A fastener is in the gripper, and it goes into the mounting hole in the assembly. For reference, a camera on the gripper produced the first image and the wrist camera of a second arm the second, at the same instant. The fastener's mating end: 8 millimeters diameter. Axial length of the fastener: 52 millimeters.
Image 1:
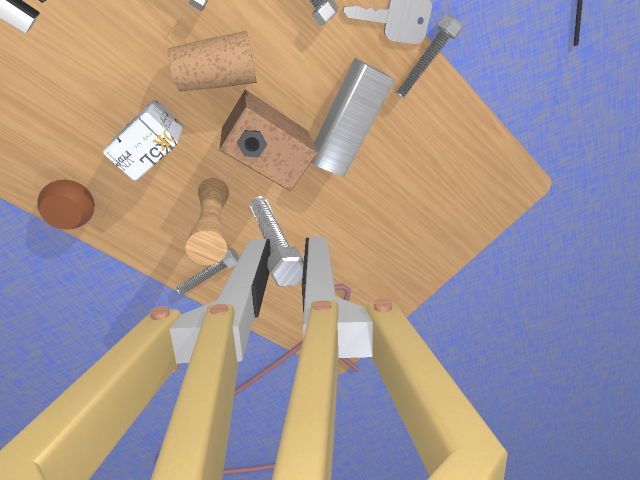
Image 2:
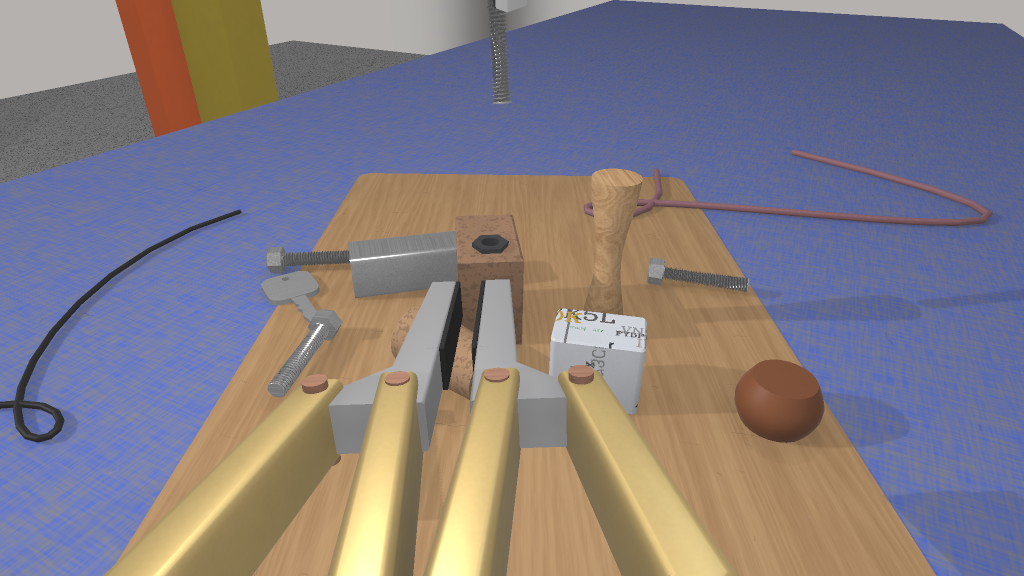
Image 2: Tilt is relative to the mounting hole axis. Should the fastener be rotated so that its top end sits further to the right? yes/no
yes
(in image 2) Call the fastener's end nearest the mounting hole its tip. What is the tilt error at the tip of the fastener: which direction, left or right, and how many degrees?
Right, 4°
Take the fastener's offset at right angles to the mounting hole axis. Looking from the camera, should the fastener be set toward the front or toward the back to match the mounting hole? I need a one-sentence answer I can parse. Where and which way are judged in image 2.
It should be set toward the front.
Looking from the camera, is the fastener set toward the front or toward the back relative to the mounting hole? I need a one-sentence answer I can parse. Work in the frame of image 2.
It is set toward the back.
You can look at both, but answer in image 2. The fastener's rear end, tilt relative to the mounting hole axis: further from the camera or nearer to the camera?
Further
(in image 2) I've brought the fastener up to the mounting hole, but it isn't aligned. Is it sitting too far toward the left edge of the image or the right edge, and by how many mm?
The right edge, 5.1 mm
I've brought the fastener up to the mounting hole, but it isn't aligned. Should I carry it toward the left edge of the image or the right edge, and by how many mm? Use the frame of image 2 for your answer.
The left edge, 5.1 mm
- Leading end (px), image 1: (259, 203)
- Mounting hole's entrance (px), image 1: (252, 144)
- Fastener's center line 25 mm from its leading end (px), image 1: (272, 233)
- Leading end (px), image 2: (502, 103)
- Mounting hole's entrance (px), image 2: (490, 241)
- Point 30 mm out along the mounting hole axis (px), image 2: (489, 177)
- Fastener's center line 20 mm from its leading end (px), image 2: (499, 49)
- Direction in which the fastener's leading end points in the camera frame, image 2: [0.06, 0.93, 0.36]
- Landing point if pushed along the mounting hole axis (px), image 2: (501, 236)
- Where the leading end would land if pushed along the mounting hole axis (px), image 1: (255, 157)
